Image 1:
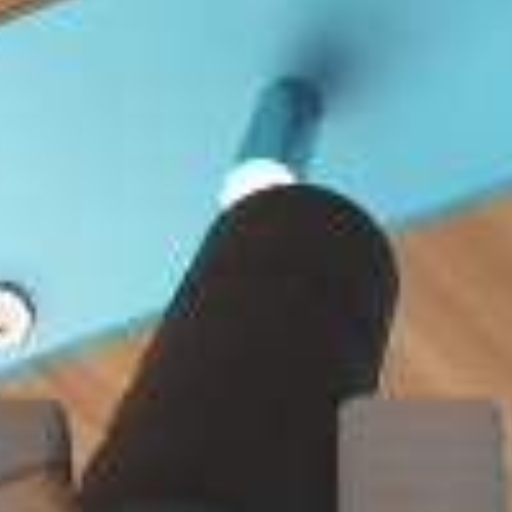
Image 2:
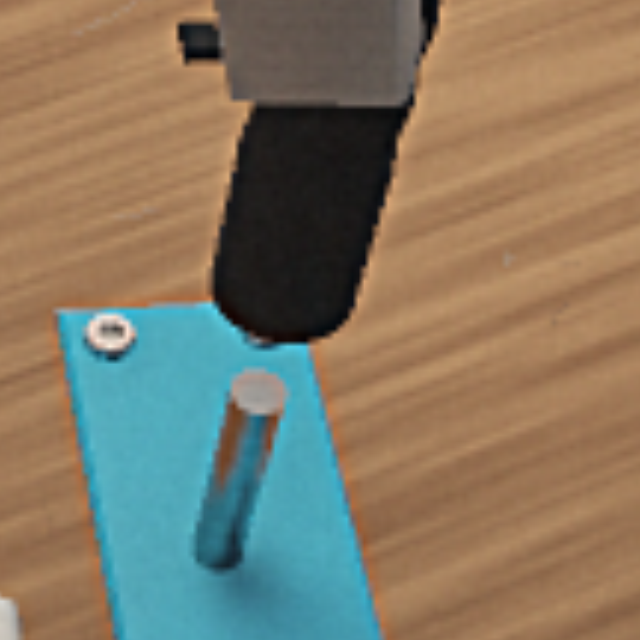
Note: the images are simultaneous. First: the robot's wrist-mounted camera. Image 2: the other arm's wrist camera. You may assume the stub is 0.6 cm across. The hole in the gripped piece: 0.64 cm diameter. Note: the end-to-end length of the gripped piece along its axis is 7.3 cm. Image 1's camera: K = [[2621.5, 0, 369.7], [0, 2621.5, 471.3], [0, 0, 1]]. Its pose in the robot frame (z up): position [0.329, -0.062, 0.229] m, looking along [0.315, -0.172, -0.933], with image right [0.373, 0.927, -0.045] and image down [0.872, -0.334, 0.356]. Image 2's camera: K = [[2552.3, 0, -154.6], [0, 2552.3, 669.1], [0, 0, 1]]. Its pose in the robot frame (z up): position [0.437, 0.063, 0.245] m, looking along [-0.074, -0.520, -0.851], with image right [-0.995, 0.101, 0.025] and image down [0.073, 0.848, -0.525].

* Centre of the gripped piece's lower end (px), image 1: [296, 281]
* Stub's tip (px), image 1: [262, 197]
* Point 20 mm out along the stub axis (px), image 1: [238, 271]
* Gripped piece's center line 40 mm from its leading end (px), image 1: [219, 491]
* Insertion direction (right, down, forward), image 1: [0.05, -0.36, 0.93]
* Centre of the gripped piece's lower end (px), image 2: [281, 290]
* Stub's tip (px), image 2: [258, 391]
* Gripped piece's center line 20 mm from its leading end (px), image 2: [319, 141]
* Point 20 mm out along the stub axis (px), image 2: [291, 266]
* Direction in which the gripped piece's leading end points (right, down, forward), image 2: [-0.03, 0.56, 0.83]
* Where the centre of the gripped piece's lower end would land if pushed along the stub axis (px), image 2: [247, 421]
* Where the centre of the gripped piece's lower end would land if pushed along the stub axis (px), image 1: [316, 202]
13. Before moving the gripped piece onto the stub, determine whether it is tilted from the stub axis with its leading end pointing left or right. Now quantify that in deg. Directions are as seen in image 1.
Right, 2°
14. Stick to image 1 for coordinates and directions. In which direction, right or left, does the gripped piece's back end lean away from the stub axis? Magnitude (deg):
Left, 2°
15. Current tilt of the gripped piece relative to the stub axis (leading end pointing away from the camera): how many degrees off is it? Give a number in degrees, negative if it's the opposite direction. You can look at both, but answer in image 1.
-1
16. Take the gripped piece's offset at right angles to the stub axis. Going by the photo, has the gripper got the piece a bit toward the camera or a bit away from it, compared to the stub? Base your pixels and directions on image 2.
A bit toward the camera, 4.2 mm.
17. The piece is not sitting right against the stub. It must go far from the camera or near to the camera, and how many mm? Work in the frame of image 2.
Far from the camera, by 4.2 mm.
